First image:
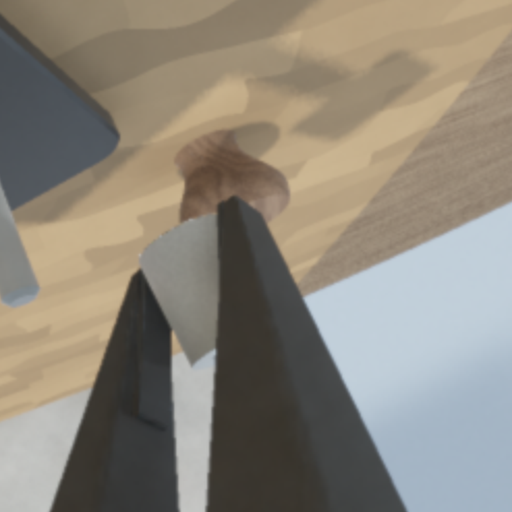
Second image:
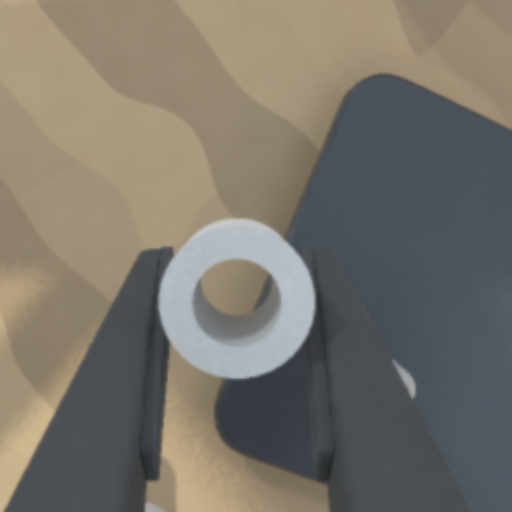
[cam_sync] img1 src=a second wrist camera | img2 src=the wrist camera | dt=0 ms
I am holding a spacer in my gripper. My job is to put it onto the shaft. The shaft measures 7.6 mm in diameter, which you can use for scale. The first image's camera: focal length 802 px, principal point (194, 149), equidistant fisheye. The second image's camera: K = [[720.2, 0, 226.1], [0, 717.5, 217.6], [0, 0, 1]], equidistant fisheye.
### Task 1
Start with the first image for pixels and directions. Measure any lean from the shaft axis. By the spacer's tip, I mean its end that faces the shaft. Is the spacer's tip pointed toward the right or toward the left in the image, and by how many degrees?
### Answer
Toward the left, 2°
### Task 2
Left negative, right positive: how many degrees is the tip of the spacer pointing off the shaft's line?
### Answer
-2°
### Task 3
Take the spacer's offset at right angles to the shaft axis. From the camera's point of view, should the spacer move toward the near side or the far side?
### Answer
Toward the far side.
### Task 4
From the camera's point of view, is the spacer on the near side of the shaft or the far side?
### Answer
The near side.
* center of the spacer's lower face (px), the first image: (184, 239)
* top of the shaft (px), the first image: (23, 301)
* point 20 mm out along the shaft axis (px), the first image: (64, 404)
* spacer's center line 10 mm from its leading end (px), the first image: (209, 288)
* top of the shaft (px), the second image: (394, 393)
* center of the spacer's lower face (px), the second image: (236, 280)
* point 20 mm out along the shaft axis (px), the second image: (433, 434)
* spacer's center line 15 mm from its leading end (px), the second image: (236, 295)
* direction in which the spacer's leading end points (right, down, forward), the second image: [0.01, -0.04, 1.00]
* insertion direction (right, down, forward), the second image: [-0.03, -0.04, 1.00]
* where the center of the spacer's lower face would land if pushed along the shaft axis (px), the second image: (236, 279)
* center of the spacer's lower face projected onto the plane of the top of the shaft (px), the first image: (180, 232)
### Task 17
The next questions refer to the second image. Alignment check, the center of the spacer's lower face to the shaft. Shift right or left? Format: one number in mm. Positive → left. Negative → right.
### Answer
-24.6
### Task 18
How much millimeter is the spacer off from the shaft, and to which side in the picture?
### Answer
24.6 mm to the left
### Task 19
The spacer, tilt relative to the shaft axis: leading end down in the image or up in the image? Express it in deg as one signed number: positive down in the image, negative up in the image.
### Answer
0
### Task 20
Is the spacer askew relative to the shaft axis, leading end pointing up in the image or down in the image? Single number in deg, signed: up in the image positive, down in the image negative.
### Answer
0
